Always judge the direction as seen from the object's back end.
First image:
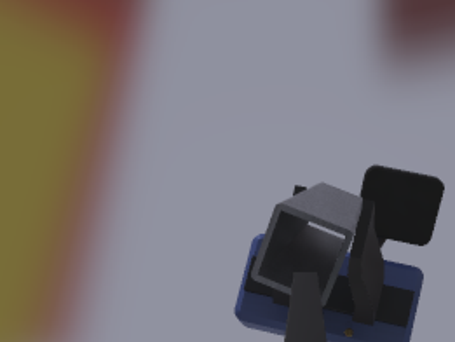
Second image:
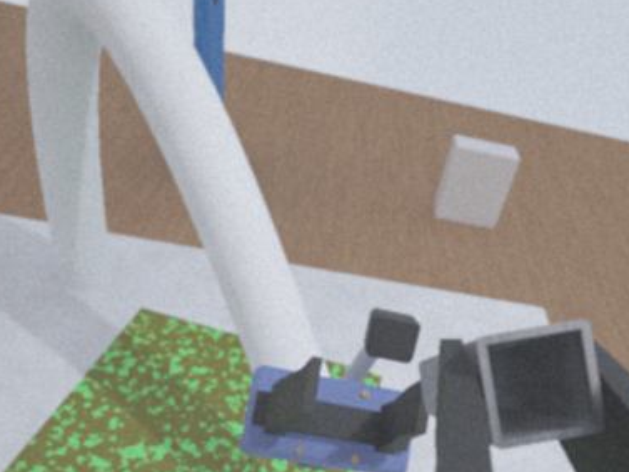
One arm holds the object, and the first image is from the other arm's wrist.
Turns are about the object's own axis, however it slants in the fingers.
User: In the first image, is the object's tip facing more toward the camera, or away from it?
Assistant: Toward
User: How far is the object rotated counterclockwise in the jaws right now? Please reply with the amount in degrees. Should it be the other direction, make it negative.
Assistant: 10
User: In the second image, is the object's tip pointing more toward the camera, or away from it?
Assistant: Away
